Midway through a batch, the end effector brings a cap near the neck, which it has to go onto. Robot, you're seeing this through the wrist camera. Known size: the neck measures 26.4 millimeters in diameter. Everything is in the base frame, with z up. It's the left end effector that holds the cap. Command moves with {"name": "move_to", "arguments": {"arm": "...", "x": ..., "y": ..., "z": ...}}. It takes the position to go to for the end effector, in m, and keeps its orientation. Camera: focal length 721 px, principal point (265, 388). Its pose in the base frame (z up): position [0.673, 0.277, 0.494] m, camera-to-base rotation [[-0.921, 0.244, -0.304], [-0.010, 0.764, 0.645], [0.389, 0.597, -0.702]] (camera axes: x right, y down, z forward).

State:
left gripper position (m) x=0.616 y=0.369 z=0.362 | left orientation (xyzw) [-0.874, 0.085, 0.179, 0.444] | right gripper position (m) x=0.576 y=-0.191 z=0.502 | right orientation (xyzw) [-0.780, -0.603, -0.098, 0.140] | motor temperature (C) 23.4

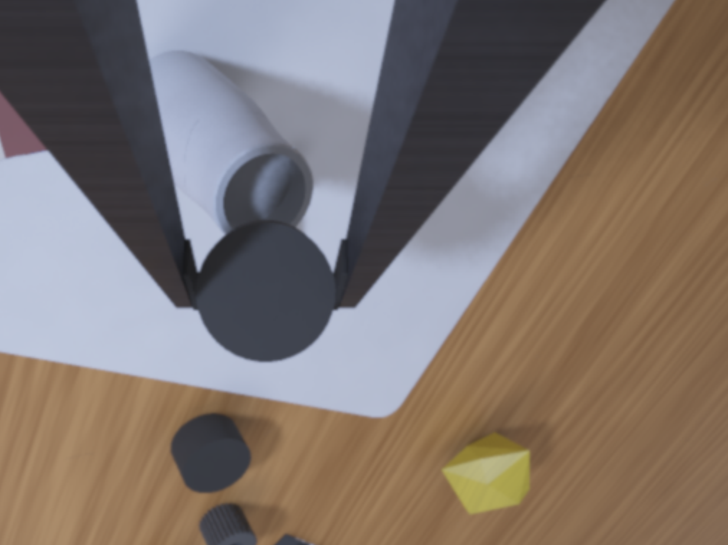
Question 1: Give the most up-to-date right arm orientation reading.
[-0.780, -0.603, -0.098, 0.140]
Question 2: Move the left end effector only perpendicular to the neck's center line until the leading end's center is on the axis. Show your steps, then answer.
Now at x=0.616 y=0.369 z=0.362
Move by x=-0.004 y=-0.018 z=0.000
x: 0.616 - 0.004 = 0.612
y: 0.369 - 0.018 = 0.351
z: 0.362 + 0.000 = 0.362
So: {"name": "move_to", "arguments": {"arm": "left", "x": 0.612, "y": 0.351, "z": 0.362}}
